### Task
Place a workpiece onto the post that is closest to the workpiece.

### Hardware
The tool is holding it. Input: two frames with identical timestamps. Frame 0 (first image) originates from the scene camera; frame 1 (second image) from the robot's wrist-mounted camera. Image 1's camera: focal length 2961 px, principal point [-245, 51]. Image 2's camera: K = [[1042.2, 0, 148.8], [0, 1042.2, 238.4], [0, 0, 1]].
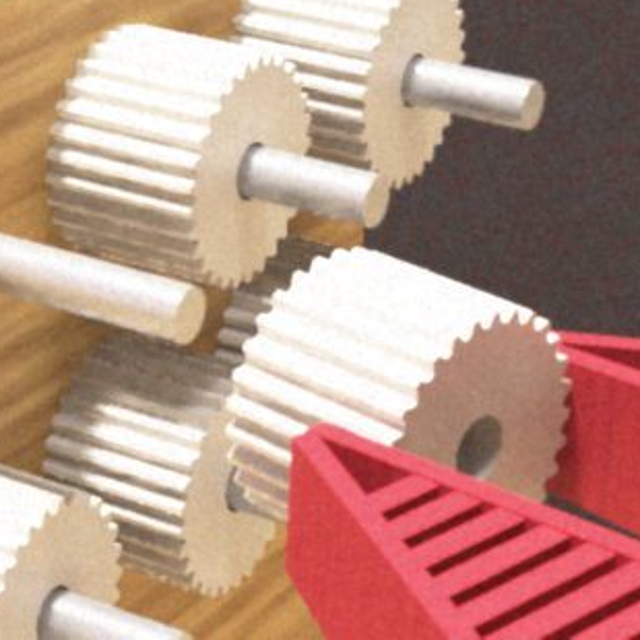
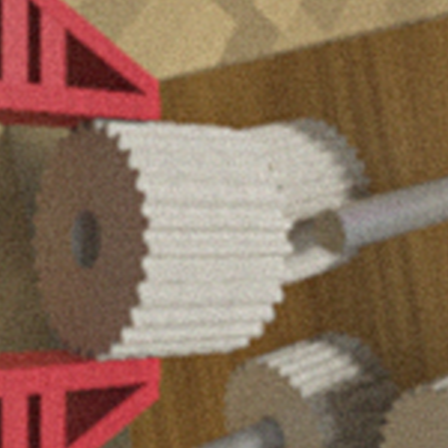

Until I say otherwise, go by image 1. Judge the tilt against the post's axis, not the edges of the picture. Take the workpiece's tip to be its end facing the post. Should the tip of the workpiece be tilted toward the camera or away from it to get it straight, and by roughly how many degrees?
Toward the camera, 10.5°

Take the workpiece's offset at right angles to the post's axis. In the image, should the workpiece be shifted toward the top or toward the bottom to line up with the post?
Toward the top

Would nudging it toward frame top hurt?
No

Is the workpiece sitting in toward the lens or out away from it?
in

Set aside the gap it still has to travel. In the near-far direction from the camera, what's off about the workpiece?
It's too near the camera.

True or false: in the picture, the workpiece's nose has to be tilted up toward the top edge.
False

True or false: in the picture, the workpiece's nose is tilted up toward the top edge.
True
